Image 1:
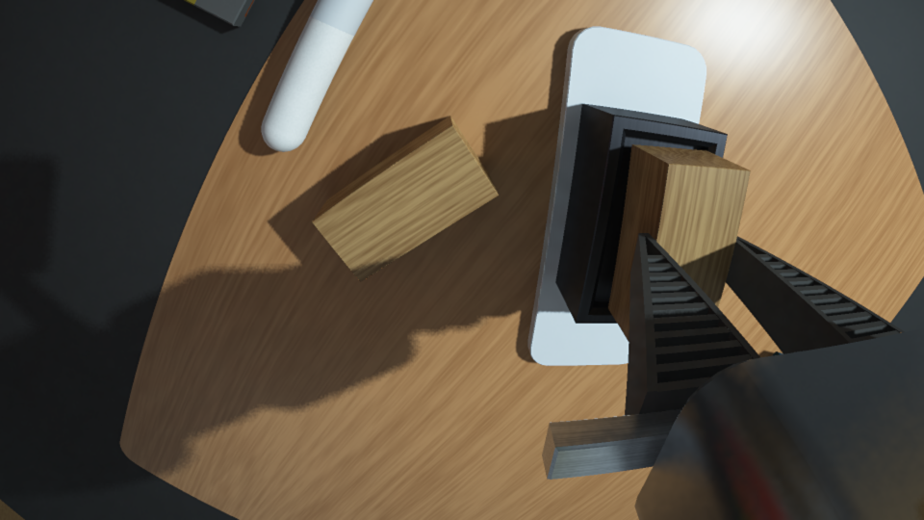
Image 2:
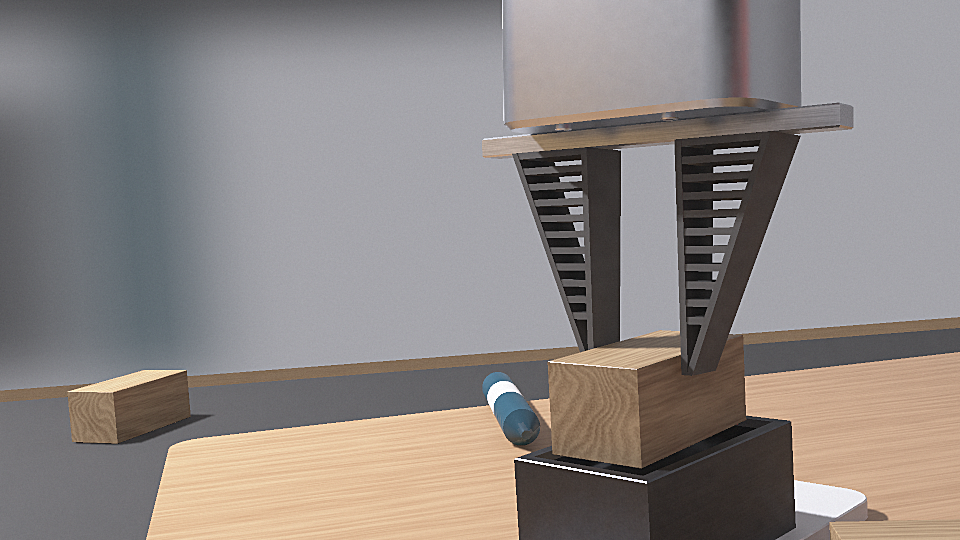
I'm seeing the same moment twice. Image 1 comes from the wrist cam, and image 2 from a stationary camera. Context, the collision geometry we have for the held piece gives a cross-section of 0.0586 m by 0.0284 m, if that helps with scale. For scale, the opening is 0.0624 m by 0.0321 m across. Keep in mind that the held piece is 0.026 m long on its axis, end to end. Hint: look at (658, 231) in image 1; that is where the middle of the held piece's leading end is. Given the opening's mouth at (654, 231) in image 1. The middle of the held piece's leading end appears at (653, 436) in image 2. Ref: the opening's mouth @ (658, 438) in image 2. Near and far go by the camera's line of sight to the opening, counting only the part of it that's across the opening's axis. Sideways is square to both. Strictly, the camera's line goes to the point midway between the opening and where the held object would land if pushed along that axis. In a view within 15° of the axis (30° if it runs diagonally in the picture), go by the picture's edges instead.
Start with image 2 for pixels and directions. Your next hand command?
Roll the held piece 3° clockwise, as seen from its rear end. Then slide it straight in.
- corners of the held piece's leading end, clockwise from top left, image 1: (631, 144), (706, 150), (676, 305), (607, 307)
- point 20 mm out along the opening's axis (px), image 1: (680, 255)
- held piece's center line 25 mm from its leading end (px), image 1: (692, 263)
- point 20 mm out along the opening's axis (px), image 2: (654, 369)
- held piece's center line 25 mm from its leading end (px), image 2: (649, 350)
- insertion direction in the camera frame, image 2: [0.06, 1.00, 0.08]
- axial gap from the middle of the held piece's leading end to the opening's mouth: 0.3 mm
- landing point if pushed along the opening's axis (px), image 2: (653, 438)
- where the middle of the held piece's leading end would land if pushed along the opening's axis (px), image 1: (657, 231)
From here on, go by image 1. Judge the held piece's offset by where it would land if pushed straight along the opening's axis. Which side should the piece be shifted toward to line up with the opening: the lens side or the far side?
the lens side
